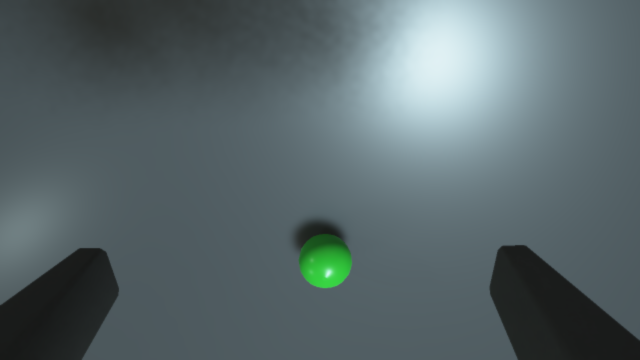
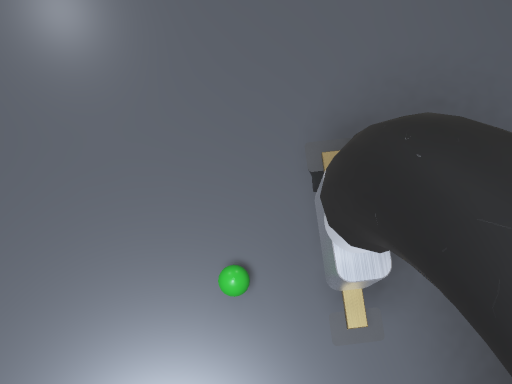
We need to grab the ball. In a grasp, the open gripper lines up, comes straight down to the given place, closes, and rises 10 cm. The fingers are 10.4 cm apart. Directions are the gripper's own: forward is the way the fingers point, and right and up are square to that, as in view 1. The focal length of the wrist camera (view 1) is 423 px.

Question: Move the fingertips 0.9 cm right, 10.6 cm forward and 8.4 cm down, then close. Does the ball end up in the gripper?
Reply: Yes

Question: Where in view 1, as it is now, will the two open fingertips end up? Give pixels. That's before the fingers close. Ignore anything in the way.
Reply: [247, 257] and [424, 256]

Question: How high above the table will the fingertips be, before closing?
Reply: 1.5 cm
